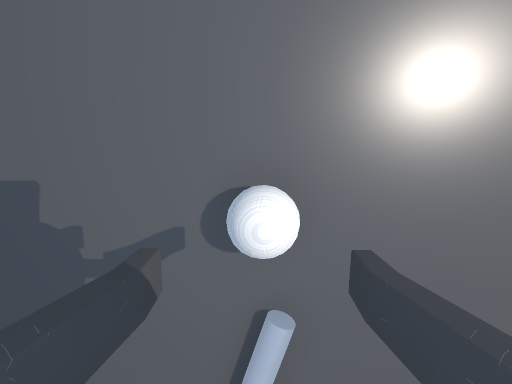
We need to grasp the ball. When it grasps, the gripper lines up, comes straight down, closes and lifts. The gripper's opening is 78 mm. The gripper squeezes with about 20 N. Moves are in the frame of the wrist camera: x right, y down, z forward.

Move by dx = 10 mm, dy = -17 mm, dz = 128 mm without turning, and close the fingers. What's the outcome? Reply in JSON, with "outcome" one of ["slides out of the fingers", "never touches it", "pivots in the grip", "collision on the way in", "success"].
{"outcome": "success"}

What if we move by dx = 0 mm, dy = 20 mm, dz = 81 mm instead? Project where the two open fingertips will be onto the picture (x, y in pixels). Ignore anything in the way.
(198, 269) and (313, 270)

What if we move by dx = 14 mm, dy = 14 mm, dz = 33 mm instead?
(206, 280) and (356, 281)

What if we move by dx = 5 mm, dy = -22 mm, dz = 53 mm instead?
(197, 209) and (330, 210)

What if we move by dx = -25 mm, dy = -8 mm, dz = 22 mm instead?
(125, 242) and (285, 244)

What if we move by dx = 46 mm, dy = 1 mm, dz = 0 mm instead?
(272, 273) and (461, 275)

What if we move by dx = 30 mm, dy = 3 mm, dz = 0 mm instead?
(232, 277) and (421, 279)

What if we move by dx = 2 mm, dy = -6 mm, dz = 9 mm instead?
(171, 252) and (347, 254)

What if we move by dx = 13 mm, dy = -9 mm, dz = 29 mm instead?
(205, 237) and (358, 239)
